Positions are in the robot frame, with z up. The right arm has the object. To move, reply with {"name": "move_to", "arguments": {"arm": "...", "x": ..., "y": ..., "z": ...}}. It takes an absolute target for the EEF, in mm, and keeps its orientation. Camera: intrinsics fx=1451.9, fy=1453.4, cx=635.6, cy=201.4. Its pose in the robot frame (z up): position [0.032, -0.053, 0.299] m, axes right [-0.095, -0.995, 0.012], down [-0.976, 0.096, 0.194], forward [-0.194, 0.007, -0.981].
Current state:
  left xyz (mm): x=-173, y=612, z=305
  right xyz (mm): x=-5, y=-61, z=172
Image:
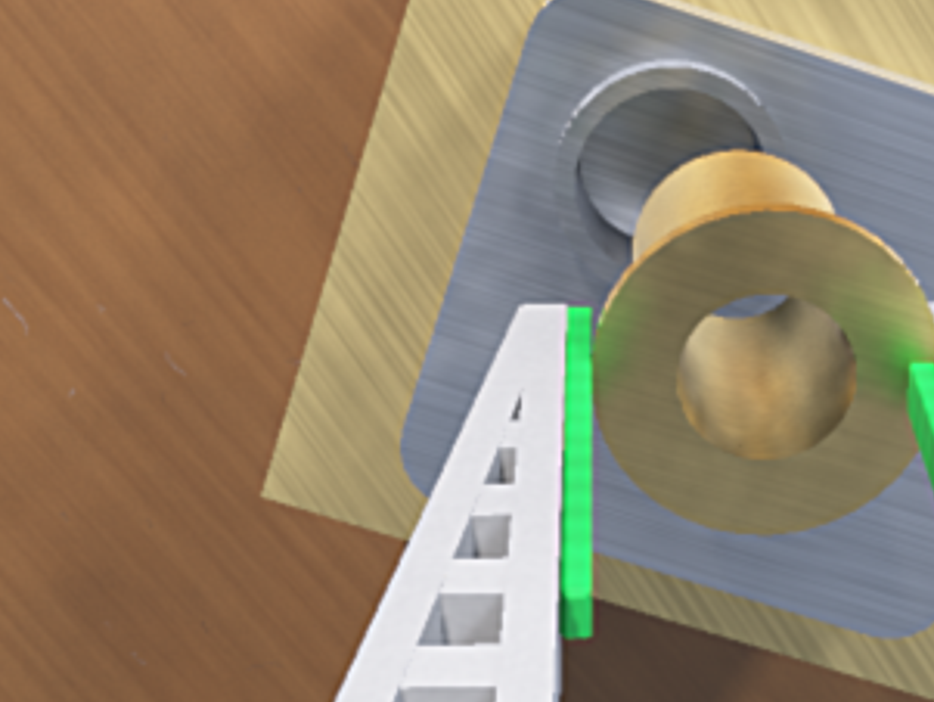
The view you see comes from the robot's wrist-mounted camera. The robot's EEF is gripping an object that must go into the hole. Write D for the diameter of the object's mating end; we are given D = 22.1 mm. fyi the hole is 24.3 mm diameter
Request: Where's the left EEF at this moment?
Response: x=-173, y=612, z=305
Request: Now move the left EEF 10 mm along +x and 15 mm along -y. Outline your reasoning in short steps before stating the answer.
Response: Now at x=-173, y=612, z=305
Move by x=10, y=-15, z=0
x: -173 + 10 = -163
y: 612 - 15 = 597
z: 305 + 0 = 305
Answer: {"name": "move_to", "arguments": {"arm": "left", "x": -163, "y": 597, "z": 305}}
